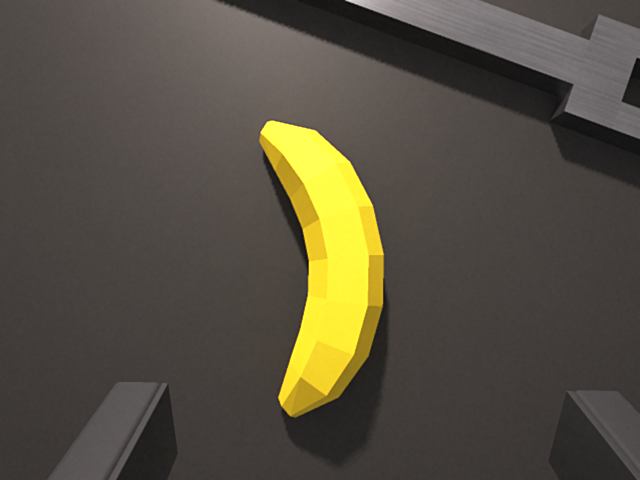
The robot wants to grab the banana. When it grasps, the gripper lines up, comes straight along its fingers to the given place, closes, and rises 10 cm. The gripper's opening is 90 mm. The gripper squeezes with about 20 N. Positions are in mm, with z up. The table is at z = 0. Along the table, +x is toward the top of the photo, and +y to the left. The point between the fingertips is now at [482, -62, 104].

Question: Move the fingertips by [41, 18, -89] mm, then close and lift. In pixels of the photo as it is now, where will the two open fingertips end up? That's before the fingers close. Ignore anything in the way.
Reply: [206, 261] and [403, 264]

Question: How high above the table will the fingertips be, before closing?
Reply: 15 mm

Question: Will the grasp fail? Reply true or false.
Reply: false

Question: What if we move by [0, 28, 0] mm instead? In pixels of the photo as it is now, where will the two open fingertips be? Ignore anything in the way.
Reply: [56, 420] and [437, 427]
